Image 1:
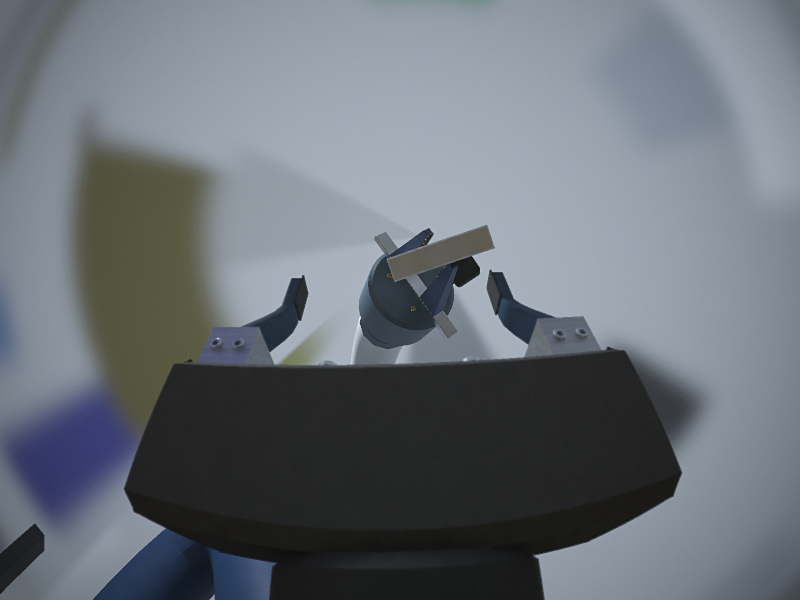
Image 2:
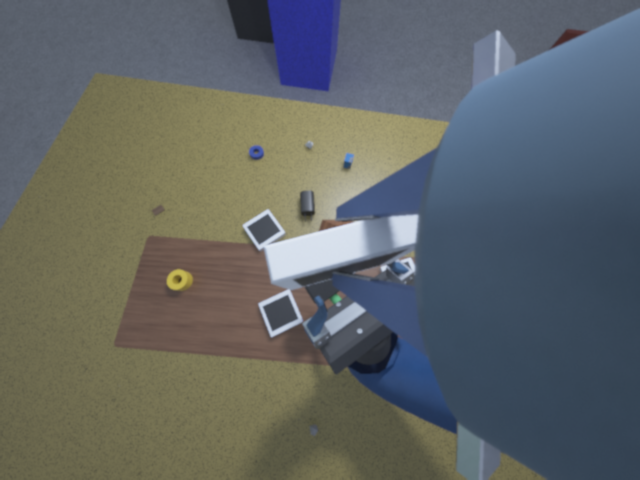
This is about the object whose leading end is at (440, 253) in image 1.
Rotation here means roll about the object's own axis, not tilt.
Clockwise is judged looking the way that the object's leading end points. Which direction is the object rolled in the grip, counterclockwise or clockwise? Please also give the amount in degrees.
Counterclockwise, 18°
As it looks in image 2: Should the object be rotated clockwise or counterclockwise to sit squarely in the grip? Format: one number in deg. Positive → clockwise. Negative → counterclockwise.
18
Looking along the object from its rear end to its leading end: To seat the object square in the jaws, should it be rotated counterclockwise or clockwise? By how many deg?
Clockwise, 18°
